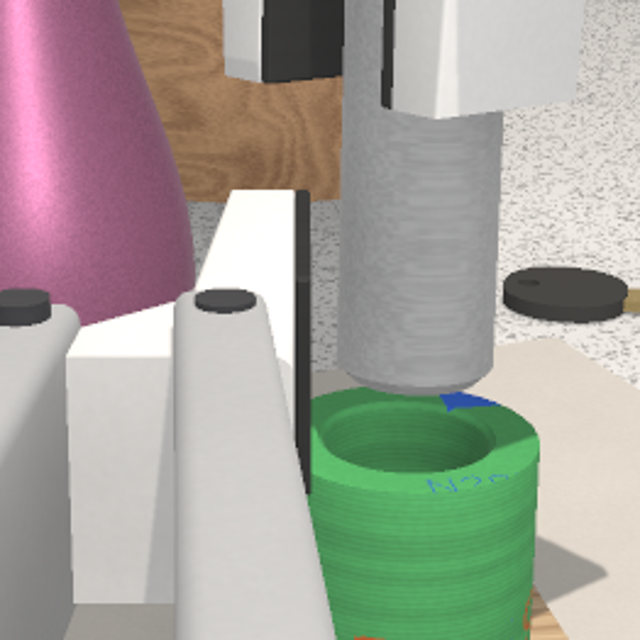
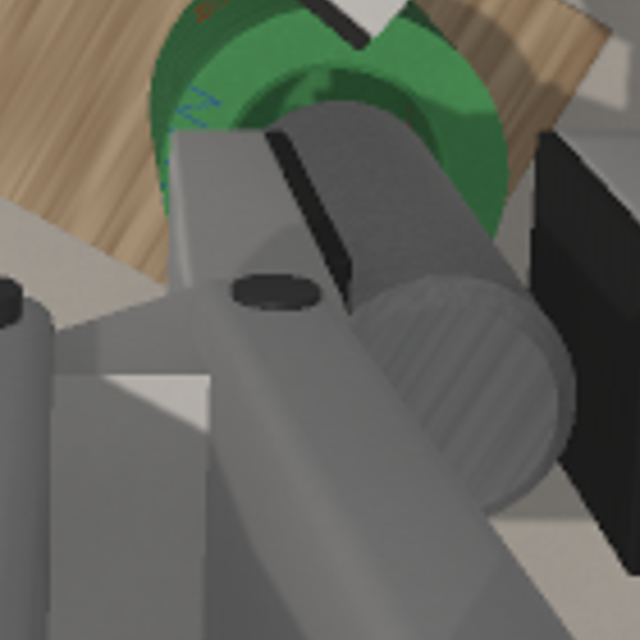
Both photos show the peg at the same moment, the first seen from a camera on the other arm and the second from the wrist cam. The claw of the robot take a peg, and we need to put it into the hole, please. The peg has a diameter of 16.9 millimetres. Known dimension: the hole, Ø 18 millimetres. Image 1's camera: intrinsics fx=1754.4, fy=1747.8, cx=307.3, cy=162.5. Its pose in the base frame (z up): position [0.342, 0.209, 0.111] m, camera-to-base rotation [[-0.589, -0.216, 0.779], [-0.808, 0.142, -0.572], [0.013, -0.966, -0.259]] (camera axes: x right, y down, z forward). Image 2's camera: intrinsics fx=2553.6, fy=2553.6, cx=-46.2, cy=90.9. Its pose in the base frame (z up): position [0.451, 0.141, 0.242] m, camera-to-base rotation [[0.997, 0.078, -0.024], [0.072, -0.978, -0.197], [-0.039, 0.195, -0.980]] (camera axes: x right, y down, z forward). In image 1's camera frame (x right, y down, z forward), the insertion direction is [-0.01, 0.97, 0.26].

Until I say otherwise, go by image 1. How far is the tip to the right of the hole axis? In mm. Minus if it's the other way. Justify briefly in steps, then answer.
Tip at [414, 374], hole at [406, 435]
Gap along the axis ≈ 7.4 mm
Pushed straight in, it lands at [412, 438]
Its miss has a component of 5.7 px right
Scale that way ≈ 9.19 px/mm
Offset = 5.7 / 9.19 = 0.6 mm
=> 0.6
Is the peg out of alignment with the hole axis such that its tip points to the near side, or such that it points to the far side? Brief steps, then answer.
Tip at [414, 374]
20 mm back along its center line: [420, 194]
If it were straight, that would be at [419, 196]
The difference has a component of 3.3 px to the far side
At about 2.61 px/mm, that's 3.3 / 2.61 = 1.3 mm
Its back end leans asin(1.3 / 20) = 4° that way, so its tip points to the near side
=> Near side
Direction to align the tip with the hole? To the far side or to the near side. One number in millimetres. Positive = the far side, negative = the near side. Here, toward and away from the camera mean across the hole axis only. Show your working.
Image 1: tip at [414, 374], hole at [406, 435]
Image 2: tip at [333, 197], hole at [334, 176]
Let g be the gap along the axis, d the offset away from image 1's camera, and s the offset to the right in image 1
s ≈ 0.6 mm
In image 1 it looks 6.5 mm out along the axis: 0.92 g + 0.4 d = 6.5
In image 2 it looks 1.5 mm out along the axis: 0.25 g + 0.91 d + 0.33 s = 1.5
Solving: g = 7.3 mm, d = -0.6 mm
=> 0.6
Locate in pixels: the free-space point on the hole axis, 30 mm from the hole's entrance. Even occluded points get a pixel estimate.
[414, 171]
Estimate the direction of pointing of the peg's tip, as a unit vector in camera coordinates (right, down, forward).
[-0.02, 0.98, 0.20]
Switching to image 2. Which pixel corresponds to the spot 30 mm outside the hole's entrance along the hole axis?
[379, 270]
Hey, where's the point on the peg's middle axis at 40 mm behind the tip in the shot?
[424, 367]
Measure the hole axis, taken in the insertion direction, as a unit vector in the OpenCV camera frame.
[0.04, -0.19, 0.98]
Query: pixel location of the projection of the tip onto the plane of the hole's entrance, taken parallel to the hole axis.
[323, 176]
